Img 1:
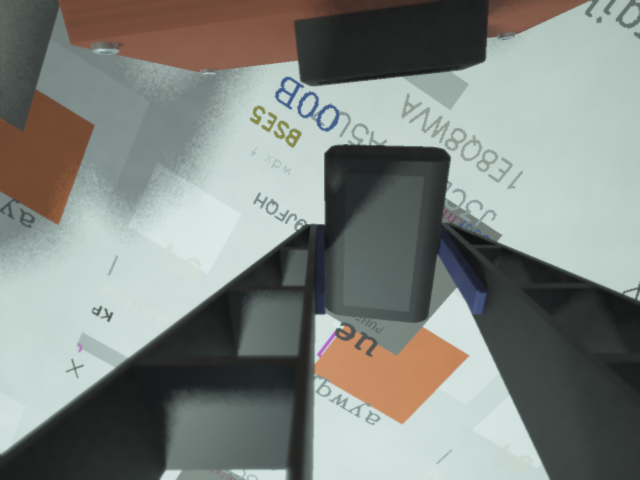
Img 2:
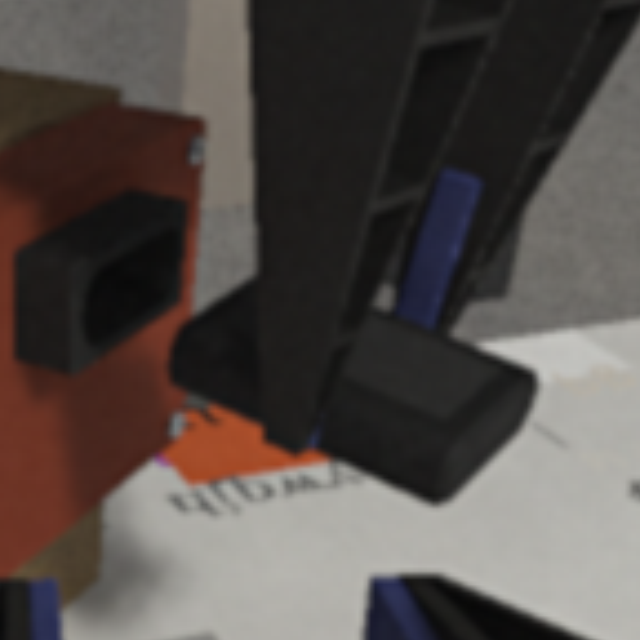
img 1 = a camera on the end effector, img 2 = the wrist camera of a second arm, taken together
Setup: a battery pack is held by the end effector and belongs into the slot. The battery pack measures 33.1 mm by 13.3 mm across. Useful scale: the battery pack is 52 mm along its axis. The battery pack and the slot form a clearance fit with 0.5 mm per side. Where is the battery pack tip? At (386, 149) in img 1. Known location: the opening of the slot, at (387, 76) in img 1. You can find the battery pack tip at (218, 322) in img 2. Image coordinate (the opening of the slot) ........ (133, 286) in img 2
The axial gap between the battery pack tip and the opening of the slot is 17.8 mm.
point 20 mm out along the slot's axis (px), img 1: (390, 159)
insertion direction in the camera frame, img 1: [-0.10, -0.94, -0.33]
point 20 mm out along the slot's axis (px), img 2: (233, 310)
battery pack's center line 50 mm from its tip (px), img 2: (482, 436)
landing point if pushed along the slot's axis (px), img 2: (130, 300)
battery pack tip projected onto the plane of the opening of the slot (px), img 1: (383, 77)
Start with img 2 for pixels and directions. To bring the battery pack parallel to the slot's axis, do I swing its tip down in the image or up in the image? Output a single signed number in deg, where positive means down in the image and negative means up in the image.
8.2
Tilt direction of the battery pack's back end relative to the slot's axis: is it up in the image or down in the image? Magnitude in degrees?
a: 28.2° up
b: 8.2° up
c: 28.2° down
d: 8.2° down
d
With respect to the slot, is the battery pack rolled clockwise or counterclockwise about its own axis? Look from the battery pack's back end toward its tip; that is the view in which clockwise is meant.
counterclockwise
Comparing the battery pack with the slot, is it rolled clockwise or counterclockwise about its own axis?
counterclockwise
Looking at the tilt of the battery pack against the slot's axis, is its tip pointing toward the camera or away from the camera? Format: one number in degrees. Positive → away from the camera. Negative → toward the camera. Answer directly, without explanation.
2.2
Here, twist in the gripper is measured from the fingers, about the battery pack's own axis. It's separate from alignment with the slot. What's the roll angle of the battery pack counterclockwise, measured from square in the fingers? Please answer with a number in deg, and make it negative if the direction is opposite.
10.5
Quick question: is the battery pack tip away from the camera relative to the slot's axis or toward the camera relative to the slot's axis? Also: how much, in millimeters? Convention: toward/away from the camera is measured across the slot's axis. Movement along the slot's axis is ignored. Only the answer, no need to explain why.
0 mm
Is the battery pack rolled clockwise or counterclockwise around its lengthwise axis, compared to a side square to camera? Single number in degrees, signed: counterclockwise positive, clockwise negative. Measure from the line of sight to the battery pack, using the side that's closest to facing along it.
33.8
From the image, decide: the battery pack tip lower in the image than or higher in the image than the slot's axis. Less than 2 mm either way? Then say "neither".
lower
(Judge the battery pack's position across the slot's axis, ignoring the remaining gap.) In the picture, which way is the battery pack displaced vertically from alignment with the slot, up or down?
Down
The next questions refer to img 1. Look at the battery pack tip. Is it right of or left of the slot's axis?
left
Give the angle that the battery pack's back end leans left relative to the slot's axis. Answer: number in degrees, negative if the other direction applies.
5.8
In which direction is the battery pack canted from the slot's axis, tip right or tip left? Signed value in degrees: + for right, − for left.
5.8
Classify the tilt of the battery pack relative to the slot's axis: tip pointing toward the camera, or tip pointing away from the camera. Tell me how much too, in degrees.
toward, 6.2°
